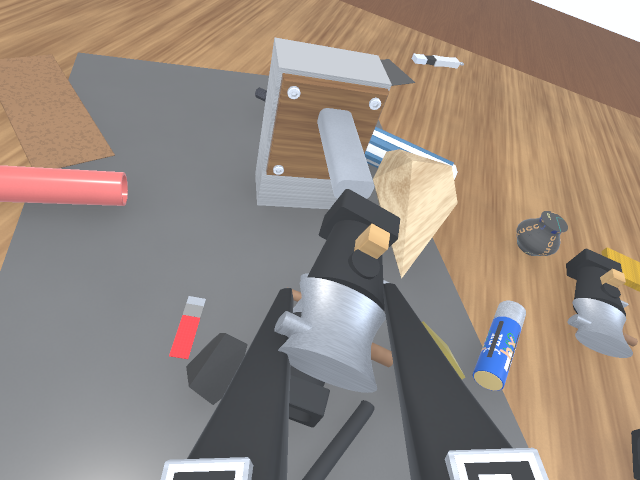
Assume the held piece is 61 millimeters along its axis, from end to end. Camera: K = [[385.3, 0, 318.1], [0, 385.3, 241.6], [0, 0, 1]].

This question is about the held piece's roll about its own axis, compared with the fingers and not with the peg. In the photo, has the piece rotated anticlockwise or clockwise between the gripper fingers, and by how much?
It has rotated 31° clockwise between the fingers.
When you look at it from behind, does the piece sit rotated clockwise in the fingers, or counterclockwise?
clockwise
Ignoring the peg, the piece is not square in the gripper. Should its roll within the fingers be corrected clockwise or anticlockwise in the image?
Anticlockwise
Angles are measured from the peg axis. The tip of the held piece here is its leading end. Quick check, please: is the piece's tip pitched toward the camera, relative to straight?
No
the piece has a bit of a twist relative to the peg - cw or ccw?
cw
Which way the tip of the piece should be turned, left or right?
It should be turned to the left.
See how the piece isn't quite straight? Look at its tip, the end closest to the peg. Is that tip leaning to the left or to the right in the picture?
Right
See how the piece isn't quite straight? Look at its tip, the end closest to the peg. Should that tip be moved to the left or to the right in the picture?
Left
